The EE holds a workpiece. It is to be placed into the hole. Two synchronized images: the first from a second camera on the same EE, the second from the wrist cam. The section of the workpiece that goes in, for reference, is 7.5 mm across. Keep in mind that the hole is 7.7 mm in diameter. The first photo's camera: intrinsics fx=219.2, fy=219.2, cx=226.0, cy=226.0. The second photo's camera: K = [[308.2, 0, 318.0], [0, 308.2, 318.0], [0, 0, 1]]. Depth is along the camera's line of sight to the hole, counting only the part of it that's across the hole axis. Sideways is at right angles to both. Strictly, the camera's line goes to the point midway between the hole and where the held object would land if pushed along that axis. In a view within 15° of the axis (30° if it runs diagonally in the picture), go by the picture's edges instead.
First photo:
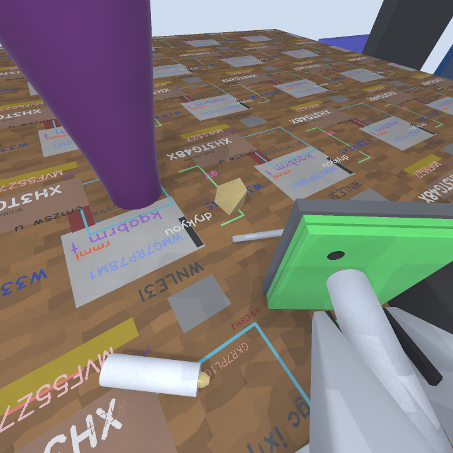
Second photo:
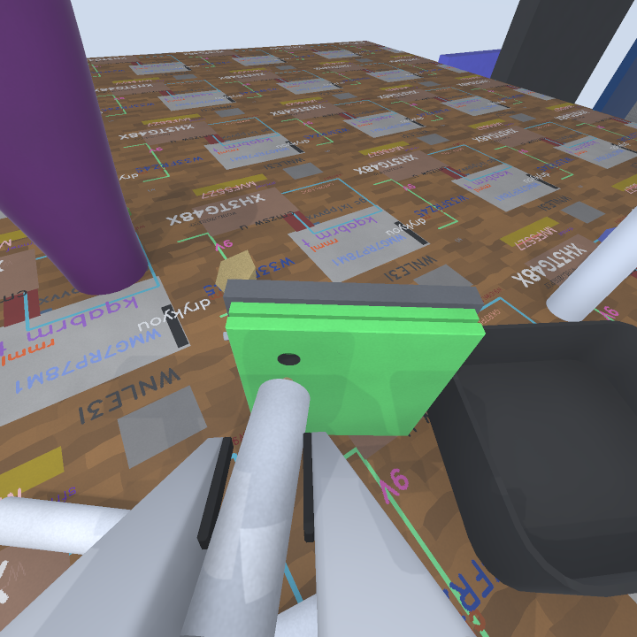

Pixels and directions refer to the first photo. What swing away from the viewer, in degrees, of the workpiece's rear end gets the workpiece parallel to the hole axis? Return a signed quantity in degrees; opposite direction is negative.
13

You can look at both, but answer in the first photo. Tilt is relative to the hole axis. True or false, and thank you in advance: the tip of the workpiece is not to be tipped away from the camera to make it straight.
True

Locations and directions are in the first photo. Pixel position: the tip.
(341, 270)

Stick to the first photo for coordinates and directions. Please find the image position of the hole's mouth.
(335, 255)

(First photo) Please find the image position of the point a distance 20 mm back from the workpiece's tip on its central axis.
(358, 312)

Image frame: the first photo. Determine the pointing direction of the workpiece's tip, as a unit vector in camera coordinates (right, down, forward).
[0.10, -0.61, 0.78]

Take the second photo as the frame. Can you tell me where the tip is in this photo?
(287, 381)

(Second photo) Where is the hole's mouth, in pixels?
(288, 359)

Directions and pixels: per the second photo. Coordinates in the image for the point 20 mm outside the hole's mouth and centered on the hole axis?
(285, 418)

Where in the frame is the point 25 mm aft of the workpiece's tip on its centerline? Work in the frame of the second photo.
(269, 458)

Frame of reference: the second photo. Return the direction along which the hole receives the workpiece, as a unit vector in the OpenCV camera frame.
[-0.01, -0.77, 0.64]

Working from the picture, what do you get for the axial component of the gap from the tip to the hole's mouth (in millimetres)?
7.9

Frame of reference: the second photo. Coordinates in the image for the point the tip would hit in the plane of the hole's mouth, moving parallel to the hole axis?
(289, 359)

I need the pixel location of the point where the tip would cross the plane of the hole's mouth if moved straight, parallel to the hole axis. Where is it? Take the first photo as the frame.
(335, 255)
